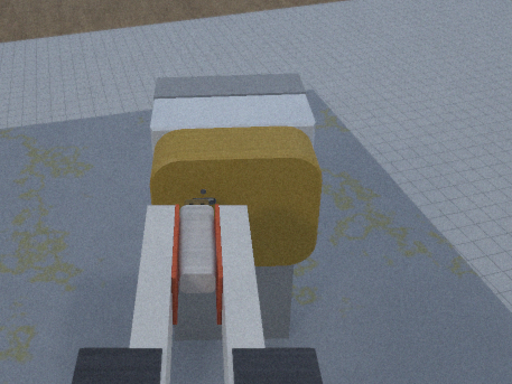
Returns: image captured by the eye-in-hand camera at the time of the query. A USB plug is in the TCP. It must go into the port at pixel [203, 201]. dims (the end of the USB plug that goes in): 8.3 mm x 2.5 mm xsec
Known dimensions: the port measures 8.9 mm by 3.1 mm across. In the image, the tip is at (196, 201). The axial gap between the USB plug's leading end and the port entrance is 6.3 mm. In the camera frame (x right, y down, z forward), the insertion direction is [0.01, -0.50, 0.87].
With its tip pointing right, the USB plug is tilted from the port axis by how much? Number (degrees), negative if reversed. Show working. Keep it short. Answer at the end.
Tip at (196, 201)
30 mm back along its center line: (197, 261)
If it were straight, that would be at (196, 267)
The difference has a component of 1.4 px right
At about 3.52 px/mm, that's 1.4 / 3.52 = 0.4 mm
Its rear end leans asin(0.4 / 30) = 1° that way, so its tip points left
Answer: -1

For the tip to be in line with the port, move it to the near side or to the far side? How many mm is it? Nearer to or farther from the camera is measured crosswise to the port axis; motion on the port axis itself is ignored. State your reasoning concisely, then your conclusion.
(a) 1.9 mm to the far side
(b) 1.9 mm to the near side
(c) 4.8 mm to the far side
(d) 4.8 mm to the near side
Tip at (196, 201), port at (203, 201)
Gap along the axis ≈ 6.3 mm
Pushed straight in, it lands at (196, 190)
Its miss has a component of 11.0 px to the near side
Scale that way ≈ 2.31 px/mm
Offset = 11.0 / 2.31 = 4.8 mm
Answer: c

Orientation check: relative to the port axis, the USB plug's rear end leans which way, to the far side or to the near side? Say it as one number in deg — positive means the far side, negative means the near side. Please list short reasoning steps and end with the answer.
Tip at (196, 201)
30 mm back along its center line: (197, 261)
If it were straight, that would be at (196, 267)
The difference has a component of 6.0 px to the near side
At about 2.59 px/mm, that's 6.0 / 2.59 = 2.3 mm
Its rear end leans asin(2.3 / 30) = 4° that way, so its tip points to the far side
Answer: -4

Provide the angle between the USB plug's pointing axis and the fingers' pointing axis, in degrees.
4
